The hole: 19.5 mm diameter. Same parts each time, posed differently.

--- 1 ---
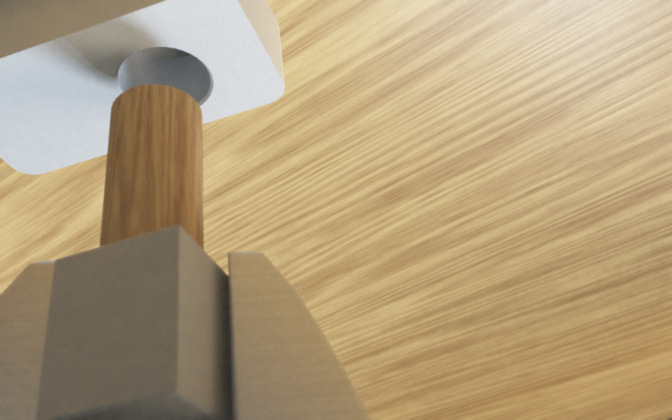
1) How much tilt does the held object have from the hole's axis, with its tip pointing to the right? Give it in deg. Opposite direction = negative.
0
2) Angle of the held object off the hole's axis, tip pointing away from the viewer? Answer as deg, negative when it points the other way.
0
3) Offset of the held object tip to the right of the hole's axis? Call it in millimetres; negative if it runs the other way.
-1.3
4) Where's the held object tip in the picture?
[157, 115]
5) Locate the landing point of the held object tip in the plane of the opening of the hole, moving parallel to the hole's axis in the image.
[158, 77]

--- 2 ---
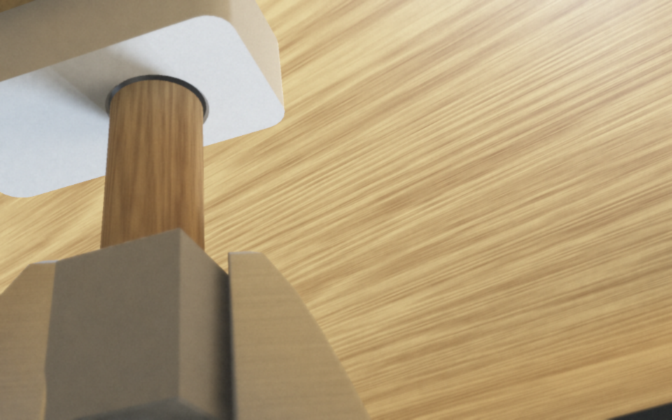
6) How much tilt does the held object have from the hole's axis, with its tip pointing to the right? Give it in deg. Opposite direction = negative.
0
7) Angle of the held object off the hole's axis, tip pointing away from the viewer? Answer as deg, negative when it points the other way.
0
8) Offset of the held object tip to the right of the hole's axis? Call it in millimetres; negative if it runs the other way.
-0.2
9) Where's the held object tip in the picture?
[157, 110]
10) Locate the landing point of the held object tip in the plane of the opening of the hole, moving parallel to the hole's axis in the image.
[157, 109]

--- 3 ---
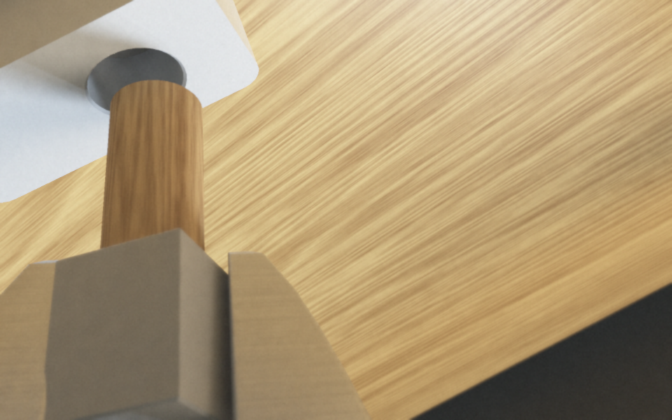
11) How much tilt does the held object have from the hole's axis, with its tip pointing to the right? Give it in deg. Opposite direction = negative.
13
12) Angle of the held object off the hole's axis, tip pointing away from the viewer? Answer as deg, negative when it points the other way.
1
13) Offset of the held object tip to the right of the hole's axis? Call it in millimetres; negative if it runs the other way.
2.5
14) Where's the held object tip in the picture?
[157, 110]
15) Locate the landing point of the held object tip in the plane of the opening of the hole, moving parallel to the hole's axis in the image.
[150, 86]

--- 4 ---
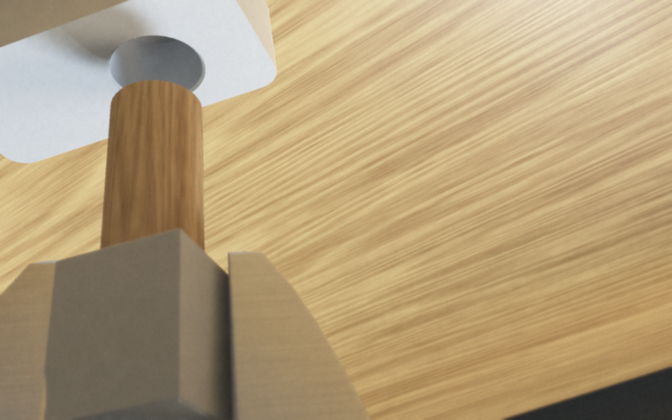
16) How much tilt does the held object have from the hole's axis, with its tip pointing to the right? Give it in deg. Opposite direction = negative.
2
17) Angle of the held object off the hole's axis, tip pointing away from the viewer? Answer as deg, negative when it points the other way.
0
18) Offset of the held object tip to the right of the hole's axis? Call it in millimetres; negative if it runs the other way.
-0.1
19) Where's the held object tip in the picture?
[157, 110]
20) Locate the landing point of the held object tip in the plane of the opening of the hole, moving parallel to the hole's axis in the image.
[156, 63]

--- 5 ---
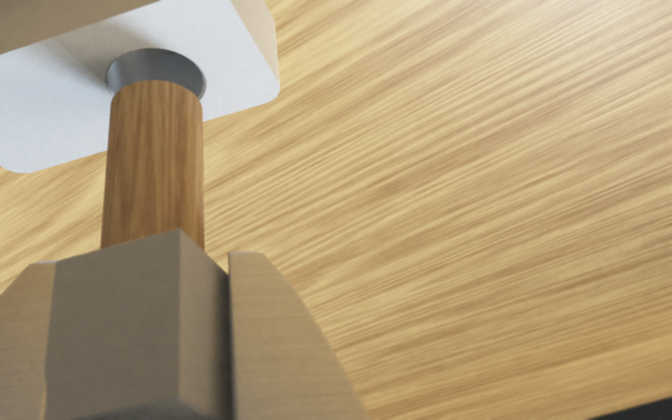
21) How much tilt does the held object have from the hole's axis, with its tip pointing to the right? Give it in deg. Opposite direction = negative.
0
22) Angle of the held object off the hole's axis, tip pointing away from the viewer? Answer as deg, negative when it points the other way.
0
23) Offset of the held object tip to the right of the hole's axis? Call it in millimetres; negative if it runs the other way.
0.3
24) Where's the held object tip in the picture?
[157, 110]
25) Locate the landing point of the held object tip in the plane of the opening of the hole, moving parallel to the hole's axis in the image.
[157, 83]

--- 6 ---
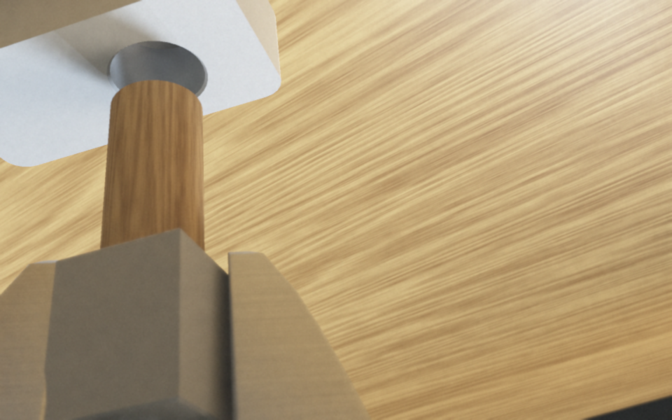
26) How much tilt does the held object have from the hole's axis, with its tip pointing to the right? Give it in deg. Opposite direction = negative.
0
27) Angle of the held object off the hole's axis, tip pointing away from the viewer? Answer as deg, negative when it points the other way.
0
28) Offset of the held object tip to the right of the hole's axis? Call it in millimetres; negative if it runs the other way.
0.0
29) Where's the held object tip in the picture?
[157, 110]
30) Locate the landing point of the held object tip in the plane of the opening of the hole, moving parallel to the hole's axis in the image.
[158, 76]

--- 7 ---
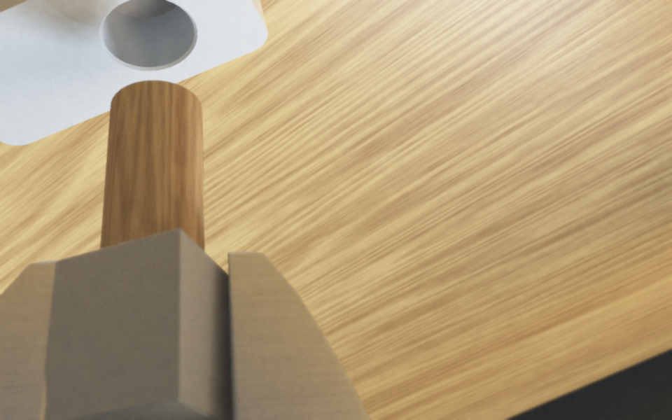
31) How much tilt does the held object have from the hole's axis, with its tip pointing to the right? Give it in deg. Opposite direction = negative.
6
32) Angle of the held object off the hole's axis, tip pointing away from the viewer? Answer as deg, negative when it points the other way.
-3
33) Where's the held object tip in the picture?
[157, 110]
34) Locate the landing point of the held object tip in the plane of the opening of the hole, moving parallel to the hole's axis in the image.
[149, 43]

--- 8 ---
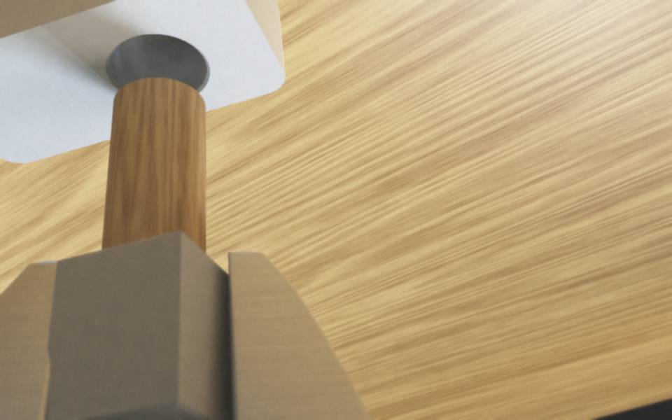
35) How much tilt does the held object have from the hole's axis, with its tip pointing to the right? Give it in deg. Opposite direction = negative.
1
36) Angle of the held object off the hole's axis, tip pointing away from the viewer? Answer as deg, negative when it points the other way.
-2
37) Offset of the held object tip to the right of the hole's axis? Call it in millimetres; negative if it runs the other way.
0.5
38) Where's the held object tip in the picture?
[160, 107]
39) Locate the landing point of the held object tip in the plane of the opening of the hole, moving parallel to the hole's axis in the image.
[160, 82]
